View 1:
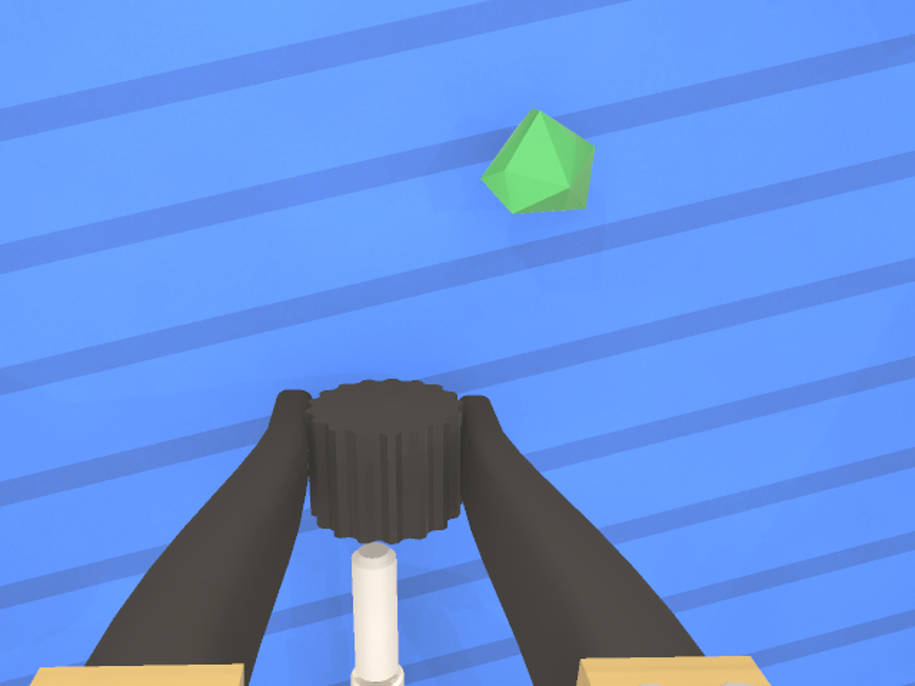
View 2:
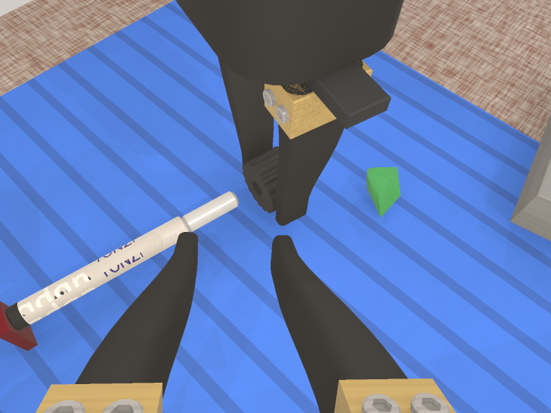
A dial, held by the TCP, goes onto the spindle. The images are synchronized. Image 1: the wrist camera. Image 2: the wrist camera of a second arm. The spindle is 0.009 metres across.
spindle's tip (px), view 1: (373, 550)
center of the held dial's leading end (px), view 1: (387, 504)
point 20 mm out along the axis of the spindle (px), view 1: (371, 458)
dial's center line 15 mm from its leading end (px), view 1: (385, 432)
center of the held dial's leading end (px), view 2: (257, 188)
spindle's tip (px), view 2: (235, 197)
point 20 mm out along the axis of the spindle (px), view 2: (267, 179)
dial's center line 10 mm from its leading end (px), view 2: (273, 179)
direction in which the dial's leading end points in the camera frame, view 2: [-0.82, 0.47, -0.31]
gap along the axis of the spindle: 11 mm
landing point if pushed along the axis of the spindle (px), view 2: (238, 199)
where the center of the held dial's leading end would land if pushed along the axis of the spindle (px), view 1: (388, 556)
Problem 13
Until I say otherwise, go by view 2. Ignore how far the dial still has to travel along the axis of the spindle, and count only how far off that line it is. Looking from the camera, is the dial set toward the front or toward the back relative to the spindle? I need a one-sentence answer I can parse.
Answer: It is set toward the front.
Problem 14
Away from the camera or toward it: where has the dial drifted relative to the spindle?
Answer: Toward it
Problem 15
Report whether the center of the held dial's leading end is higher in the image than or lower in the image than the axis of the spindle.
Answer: lower
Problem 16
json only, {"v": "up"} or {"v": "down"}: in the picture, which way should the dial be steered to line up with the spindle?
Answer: {"v": "up"}
